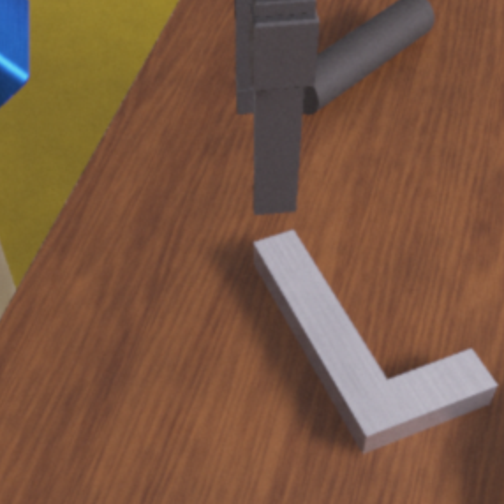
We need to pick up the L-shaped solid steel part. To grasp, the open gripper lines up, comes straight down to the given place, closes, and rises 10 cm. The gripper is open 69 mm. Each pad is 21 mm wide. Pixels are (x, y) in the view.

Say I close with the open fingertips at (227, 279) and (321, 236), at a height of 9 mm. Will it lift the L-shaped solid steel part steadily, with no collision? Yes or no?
No
